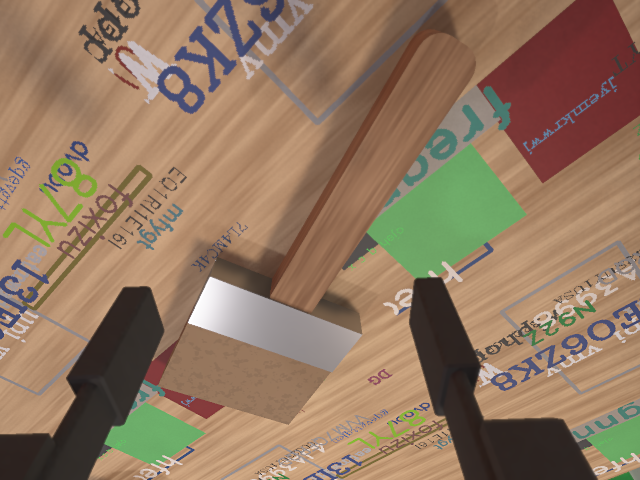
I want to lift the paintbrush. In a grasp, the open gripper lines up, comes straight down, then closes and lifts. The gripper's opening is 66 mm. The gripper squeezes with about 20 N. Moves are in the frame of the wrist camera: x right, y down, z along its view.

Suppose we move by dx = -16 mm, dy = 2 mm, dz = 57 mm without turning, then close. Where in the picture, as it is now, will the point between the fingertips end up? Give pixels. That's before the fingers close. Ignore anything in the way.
(256, 288)

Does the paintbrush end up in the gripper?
Yes

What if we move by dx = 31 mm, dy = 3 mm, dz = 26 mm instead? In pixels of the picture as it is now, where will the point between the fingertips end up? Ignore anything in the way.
(386, 300)

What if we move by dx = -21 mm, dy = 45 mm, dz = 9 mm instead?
(212, 459)

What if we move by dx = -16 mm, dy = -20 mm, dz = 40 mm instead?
(249, 232)

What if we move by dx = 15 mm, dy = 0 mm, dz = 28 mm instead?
(338, 291)
